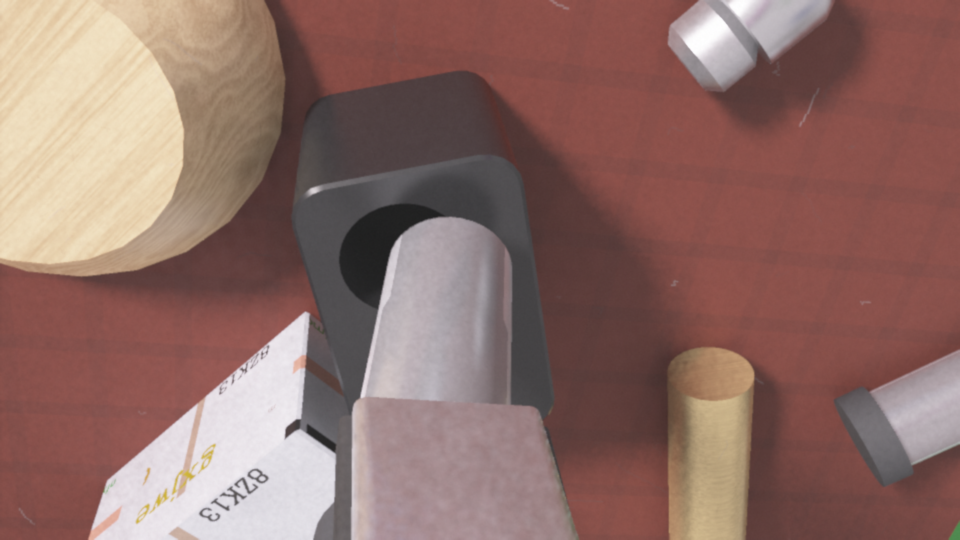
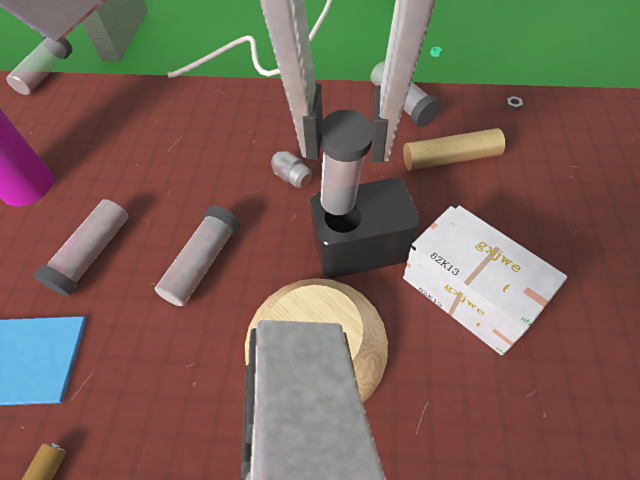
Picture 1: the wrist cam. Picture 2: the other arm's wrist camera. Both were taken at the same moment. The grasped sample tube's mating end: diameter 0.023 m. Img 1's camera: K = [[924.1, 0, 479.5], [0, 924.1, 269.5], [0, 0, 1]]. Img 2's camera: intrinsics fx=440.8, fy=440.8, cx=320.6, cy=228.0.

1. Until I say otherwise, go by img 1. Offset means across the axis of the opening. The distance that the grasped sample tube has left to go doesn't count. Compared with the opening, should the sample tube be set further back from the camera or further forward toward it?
Further back
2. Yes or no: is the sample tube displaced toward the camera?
Yes
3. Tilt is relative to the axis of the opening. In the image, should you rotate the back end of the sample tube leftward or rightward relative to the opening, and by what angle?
Rightward, 9°
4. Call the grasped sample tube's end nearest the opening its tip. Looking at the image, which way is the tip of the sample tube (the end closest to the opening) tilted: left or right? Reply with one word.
right
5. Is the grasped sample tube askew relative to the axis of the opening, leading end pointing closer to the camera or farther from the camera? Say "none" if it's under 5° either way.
none
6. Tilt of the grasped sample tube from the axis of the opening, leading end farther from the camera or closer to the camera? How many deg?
Closer, 3°
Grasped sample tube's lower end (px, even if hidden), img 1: (450, 266)
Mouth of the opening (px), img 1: (403, 260)
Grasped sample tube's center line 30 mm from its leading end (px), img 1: (439, 373)
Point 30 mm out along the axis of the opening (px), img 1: (410, 352)
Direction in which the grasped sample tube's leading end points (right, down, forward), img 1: [0.04, -0.57, 0.82]
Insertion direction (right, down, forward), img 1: [-0.11, -0.52, 0.85]
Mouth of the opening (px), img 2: (343, 217)
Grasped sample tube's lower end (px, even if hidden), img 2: (337, 200)
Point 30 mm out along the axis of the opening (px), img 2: (343, 188)
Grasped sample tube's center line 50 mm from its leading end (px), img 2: (343, 156)
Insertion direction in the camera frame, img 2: [0.04, 0.56, 0.83]
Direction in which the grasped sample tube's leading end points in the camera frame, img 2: [-0.03, 0.43, 0.90]
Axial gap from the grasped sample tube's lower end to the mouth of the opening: 8 mm
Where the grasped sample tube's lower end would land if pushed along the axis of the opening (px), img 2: (337, 207)
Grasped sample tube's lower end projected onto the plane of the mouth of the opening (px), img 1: (447, 246)
